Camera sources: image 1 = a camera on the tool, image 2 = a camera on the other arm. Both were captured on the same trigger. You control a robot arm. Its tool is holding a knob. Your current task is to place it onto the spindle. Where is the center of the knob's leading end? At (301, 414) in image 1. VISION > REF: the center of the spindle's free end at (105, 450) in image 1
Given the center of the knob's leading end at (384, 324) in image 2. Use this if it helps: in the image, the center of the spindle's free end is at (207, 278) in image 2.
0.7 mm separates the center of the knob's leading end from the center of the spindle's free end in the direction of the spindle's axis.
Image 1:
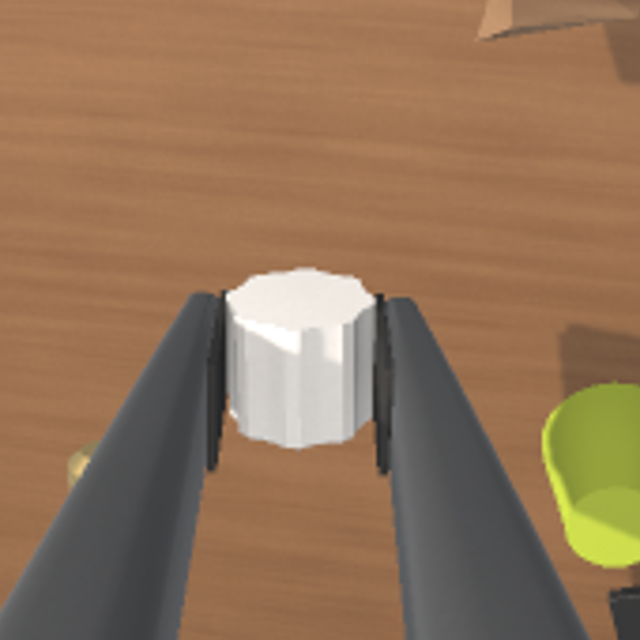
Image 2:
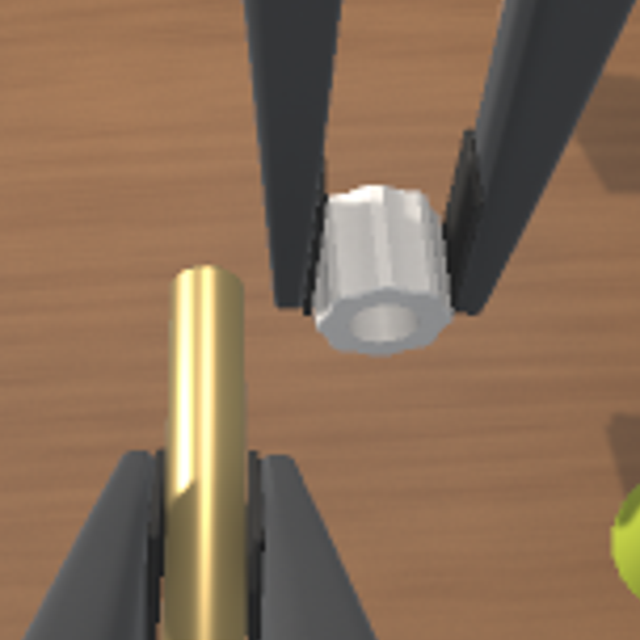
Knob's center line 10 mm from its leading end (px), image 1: (300, 333)
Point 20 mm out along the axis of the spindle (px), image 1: (99, 273)
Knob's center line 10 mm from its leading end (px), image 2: (376, 251)
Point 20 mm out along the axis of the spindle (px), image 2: (207, 141)
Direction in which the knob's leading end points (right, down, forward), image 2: [0.00, 0.90, -0.43]
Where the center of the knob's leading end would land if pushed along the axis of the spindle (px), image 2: (384, 329)
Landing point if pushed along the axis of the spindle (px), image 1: (301, 420)

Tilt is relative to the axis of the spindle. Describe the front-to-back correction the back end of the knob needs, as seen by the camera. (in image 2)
Leaning away from the camera

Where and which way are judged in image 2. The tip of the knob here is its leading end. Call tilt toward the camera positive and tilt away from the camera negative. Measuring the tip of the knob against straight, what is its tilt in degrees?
-4°

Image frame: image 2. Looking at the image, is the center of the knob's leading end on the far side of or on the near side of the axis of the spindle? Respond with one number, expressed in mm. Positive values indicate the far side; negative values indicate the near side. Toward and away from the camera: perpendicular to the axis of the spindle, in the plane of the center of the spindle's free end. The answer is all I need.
11

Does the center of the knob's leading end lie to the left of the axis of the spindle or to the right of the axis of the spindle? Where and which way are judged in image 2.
Right

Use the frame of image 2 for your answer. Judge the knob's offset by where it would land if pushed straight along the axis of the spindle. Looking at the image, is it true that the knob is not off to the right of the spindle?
No
